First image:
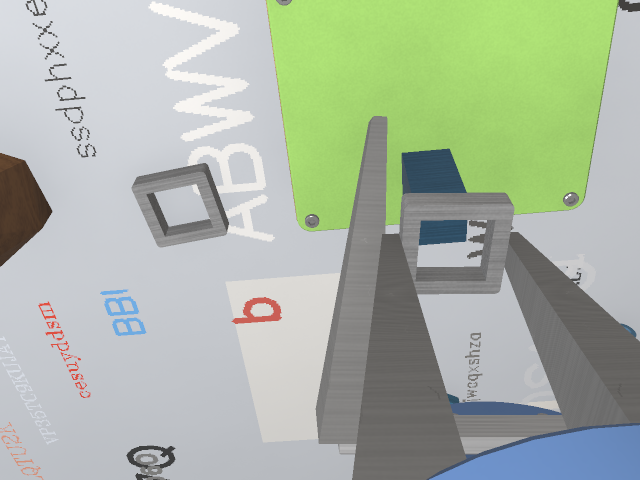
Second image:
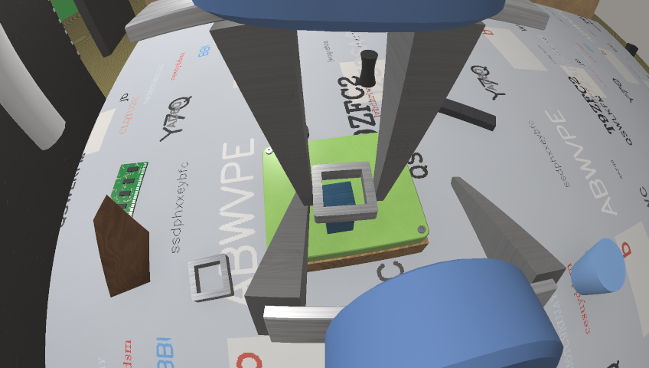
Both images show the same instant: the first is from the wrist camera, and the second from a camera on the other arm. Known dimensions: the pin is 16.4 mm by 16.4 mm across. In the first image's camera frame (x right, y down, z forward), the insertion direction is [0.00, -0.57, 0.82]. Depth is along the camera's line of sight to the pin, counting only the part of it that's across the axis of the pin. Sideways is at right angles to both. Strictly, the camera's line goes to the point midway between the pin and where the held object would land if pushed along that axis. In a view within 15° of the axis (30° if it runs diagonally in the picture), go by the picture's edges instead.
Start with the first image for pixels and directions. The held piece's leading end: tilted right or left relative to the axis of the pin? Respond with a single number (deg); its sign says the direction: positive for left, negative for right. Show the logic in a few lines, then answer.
Leading end at (449, 237)
10 mm back along its center line: (455, 255)
If it were straight, that would be at (455, 257)
The difference has a component of 0.5 px right
At about 3.53 px/mm, that's 0.5 / 3.53 = 0.1 mm
Its tail end leans asin(0.1 / 10) = 1° that way, so its leading end points left
So: 1

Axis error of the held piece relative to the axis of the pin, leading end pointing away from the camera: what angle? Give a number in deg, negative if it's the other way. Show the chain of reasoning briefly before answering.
If it were straight, the held piece would be seen about 36° from end-on
It's seen about 33° from end-on
Its tail end leans 36 - 33 = 3° toward the camera, so its leading end points away from the camera
So: 3

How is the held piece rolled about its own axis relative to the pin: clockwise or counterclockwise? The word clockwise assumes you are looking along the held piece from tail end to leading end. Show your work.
Across its leading end, its midline runs from (398, 238) to (500, 237)
Matched to the pin, that would run from (398, 242) to (501, 233)
So it's rolled about 5° clockwise
So: Clockwise

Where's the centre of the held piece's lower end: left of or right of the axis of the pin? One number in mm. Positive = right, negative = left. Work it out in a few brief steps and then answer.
Leading end at (449, 237), pin at (440, 221)
Gap along the axis ≈ 5.0 mm
Pushed straight on, it lands at (446, 228)
Its miss has a component of 4.1 px right
Scale that way ≈ 3.31 px/mm
Offset = 4.1 / 3.31 = 1.2 mm
So: 1.2

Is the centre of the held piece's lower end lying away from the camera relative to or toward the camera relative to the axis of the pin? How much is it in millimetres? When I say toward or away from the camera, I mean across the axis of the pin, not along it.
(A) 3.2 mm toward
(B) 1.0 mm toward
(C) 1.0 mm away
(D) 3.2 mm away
D

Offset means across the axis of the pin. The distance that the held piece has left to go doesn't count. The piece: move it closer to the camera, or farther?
Closer
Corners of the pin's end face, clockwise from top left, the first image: (413, 201), (468, 196), (466, 241), (413, 245)
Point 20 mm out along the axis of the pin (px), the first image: (452, 260)
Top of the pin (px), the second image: (338, 195)
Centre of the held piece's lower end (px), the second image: (343, 195)
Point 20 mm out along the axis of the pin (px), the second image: (338, 175)
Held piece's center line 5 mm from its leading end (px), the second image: (343, 190)
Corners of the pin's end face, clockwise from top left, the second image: (321, 185), (350, 181), (356, 207), (325, 211)
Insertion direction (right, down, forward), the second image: [0.04, 0.52, 0.85]
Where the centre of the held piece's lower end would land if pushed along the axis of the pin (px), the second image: (343, 199)
